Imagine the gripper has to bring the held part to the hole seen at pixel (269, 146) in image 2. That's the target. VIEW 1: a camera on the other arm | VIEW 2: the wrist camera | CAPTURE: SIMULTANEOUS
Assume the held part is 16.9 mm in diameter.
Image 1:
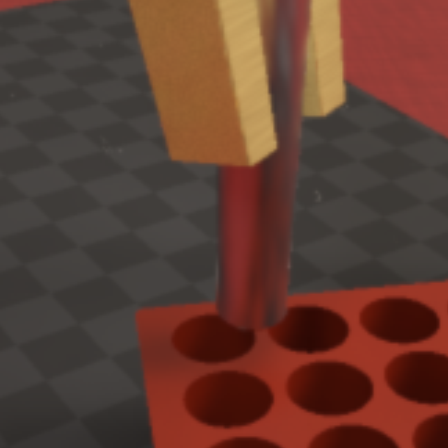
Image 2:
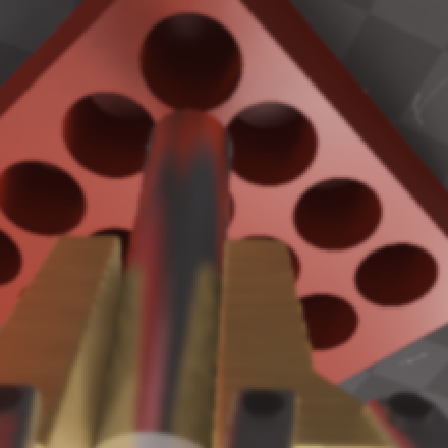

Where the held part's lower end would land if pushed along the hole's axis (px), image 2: [194, 116]
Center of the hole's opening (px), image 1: [308, 328]
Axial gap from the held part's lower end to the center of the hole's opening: 10.6 mm
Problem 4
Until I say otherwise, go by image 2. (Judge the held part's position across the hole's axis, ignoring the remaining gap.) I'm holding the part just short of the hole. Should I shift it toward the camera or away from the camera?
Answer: I should shift it away from the camera.
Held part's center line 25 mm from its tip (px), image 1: [255, 216]
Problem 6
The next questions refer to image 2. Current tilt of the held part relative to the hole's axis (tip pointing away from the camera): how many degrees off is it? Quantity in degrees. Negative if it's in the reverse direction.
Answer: -4
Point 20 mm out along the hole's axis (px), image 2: [271, 195]
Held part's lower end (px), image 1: [250, 314]
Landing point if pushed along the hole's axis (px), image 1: [251, 351]
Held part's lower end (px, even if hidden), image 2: [191, 140]
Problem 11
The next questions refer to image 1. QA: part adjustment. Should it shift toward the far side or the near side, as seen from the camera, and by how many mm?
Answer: Far side, 10.5 mm
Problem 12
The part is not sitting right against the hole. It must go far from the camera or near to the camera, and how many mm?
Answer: Far from the camera, by 10.5 mm.
